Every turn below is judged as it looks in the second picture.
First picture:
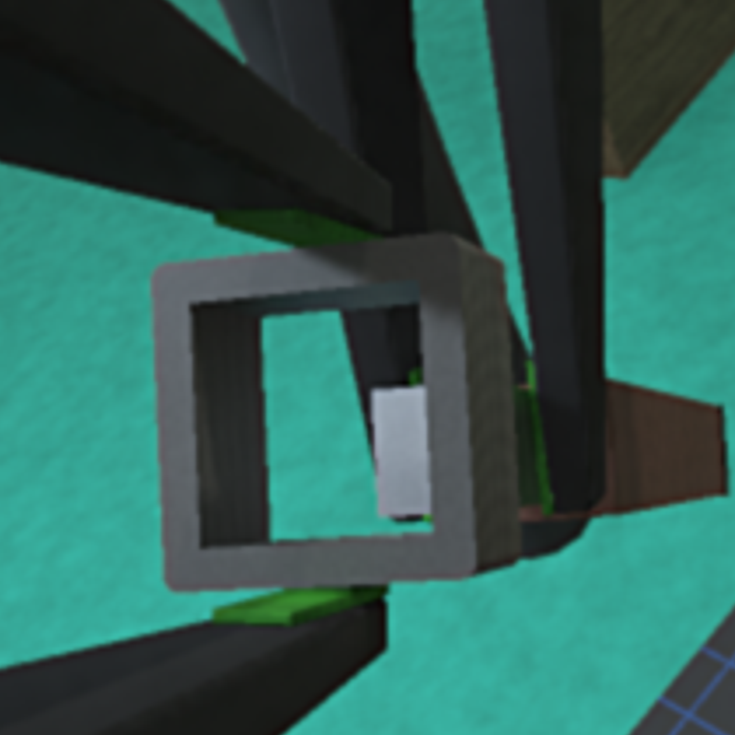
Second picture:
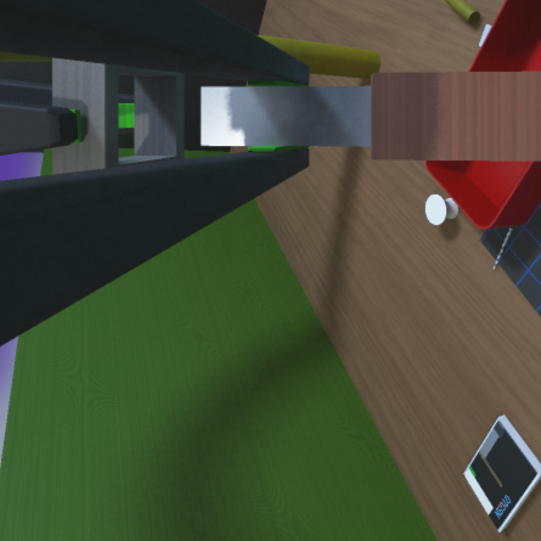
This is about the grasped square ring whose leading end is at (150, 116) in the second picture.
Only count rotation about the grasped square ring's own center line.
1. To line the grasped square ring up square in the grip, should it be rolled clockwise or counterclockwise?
Counterclockwise
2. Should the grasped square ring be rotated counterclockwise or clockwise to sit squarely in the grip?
Counterclockwise
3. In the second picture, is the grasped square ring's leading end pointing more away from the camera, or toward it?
Toward
